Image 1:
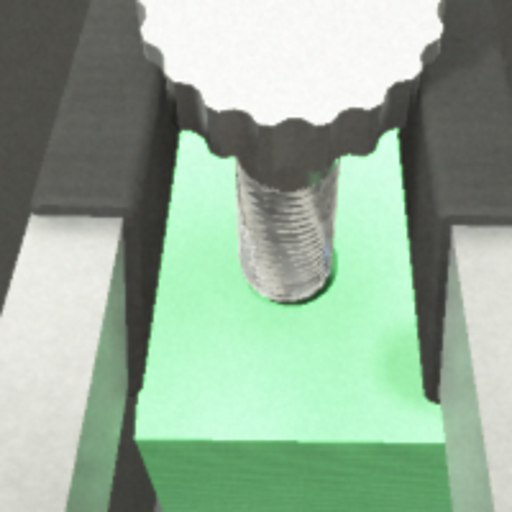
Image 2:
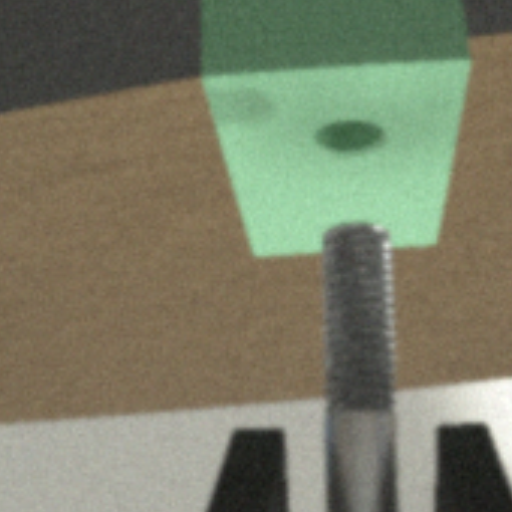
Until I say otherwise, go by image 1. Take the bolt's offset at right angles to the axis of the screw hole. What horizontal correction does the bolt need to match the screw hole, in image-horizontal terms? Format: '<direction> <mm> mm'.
right 0.9 mm
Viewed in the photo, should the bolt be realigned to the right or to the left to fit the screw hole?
Right
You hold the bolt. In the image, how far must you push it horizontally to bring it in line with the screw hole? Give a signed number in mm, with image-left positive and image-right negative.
-0.9 mm
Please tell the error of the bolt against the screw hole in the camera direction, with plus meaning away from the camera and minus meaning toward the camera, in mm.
-9.7 mm
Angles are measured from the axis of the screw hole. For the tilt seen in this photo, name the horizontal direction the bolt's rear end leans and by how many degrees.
Right, 3°
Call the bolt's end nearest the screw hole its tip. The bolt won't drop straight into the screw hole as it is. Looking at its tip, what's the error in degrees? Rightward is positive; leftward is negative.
-3°
